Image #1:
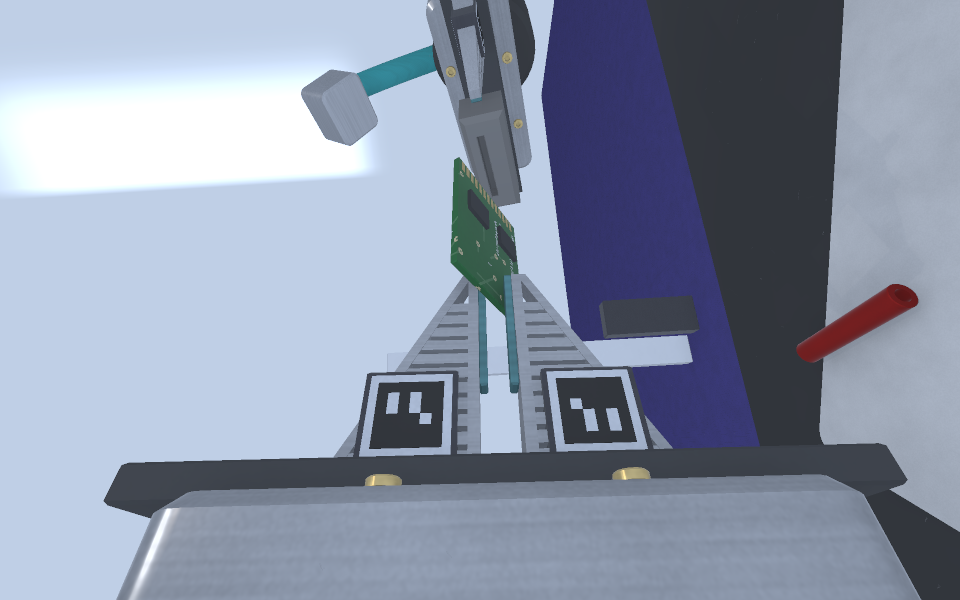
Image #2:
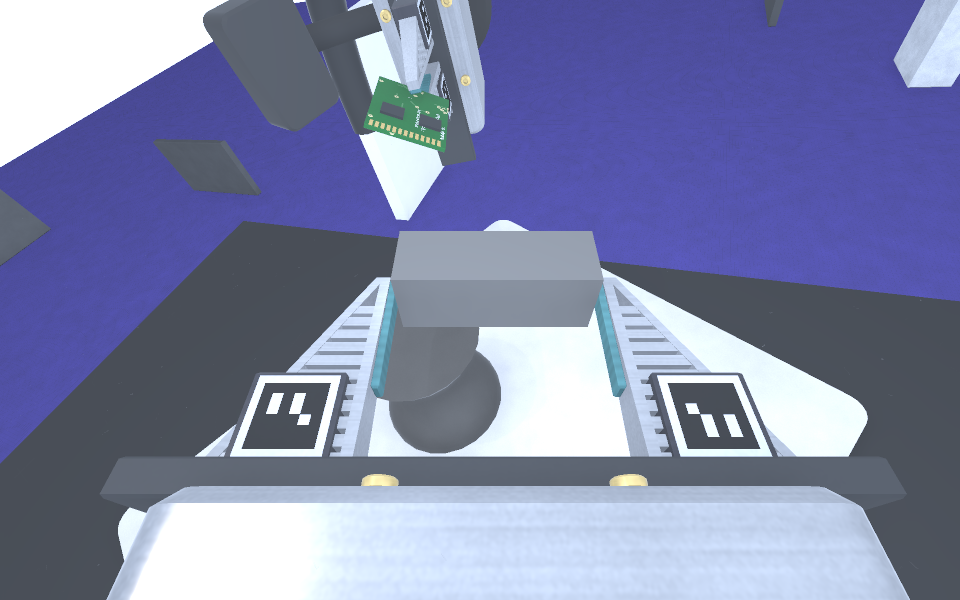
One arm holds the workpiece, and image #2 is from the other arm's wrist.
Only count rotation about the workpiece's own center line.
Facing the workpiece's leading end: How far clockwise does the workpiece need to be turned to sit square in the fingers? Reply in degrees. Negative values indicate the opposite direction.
-32
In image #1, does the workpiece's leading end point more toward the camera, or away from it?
away
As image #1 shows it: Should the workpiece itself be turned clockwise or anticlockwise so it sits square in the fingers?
clockwise
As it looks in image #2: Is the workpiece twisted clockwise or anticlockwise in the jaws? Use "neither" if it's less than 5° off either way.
clockwise
